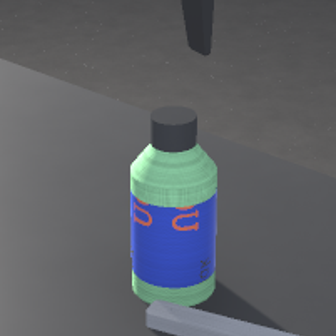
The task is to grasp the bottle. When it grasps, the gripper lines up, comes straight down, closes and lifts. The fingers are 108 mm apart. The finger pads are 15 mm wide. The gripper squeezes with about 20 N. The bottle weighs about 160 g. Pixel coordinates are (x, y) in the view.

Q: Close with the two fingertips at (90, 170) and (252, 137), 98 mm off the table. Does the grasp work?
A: Yes
